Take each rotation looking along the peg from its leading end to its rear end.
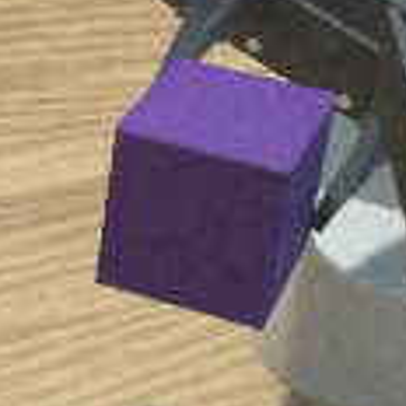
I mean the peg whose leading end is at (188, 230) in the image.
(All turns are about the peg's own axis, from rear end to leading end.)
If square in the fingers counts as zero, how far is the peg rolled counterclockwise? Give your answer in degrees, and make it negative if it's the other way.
+20.1
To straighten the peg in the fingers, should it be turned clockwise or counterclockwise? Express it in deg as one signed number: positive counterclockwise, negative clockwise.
-20.1
